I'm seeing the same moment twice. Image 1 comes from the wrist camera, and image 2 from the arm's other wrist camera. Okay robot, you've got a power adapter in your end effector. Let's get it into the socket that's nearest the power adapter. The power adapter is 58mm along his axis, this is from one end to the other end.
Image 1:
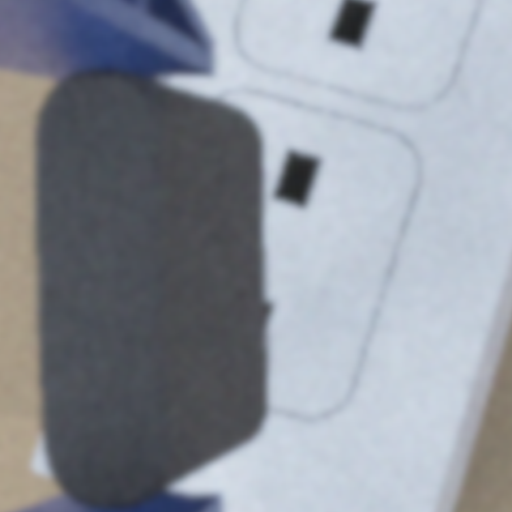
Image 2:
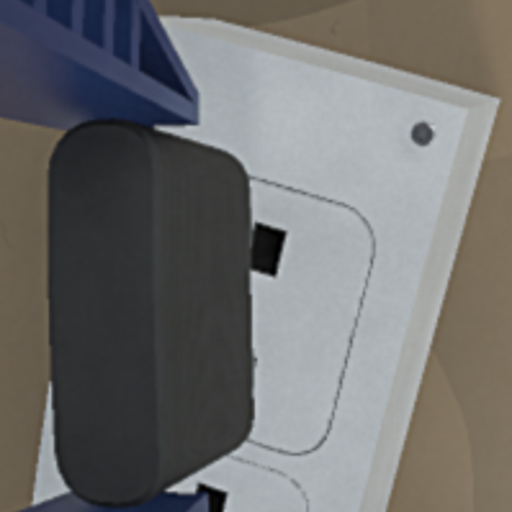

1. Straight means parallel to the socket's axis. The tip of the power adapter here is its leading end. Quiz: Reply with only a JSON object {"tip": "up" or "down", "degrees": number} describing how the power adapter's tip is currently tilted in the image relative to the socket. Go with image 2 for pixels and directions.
{"tip": "down", "degrees": 10}
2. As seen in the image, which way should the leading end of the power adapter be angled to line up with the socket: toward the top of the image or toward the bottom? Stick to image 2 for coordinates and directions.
top
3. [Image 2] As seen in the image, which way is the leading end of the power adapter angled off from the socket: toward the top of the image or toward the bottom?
bottom
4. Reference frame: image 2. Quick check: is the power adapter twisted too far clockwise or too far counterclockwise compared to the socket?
counterclockwise
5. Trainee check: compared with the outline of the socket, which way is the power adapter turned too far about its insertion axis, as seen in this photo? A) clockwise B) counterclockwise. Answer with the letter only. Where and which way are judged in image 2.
B
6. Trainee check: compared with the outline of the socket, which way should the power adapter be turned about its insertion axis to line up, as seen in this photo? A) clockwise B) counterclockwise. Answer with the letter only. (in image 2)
A
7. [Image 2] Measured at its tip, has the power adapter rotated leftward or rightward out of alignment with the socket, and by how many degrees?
Leftward, 3°
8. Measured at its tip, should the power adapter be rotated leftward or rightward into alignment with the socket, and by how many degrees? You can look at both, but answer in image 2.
Rightward, 3°
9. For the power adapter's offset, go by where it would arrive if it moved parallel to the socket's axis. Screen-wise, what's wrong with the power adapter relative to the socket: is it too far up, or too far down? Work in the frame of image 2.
It's too far up on the screen.
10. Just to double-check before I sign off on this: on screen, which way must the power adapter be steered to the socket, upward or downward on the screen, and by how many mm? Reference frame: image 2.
Downward, 4.0 mm
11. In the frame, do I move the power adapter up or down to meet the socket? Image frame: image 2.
down
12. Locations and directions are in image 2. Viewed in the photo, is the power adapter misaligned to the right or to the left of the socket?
Right
